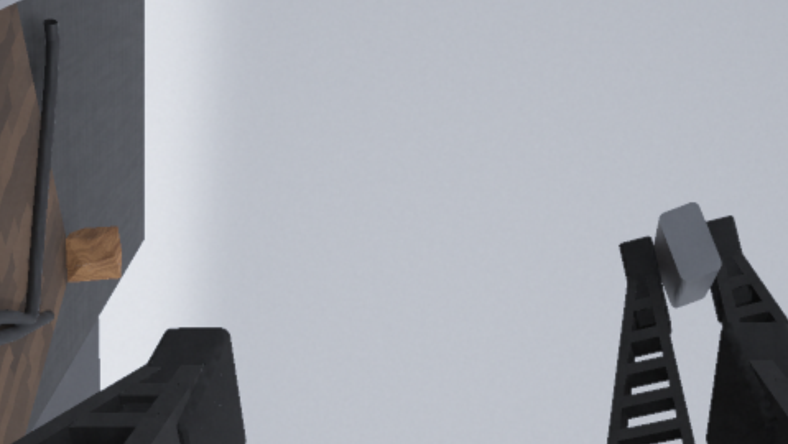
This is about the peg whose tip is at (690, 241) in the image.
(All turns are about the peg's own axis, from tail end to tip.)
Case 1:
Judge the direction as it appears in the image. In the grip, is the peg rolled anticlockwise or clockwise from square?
anticlockwise
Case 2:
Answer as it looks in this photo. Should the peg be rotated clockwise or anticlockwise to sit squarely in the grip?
clockwise
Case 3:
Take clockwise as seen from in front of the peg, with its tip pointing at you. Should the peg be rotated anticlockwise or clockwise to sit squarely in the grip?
clockwise
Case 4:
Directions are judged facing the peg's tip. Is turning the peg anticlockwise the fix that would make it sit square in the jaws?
no
